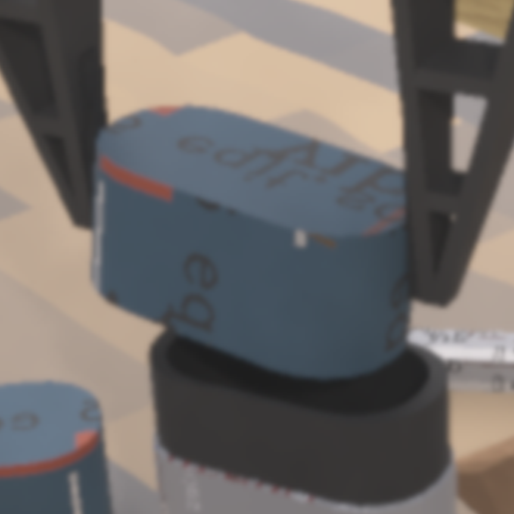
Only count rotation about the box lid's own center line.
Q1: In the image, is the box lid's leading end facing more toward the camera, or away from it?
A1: Away
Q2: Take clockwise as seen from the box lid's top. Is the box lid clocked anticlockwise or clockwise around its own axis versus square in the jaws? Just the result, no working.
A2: Clockwise
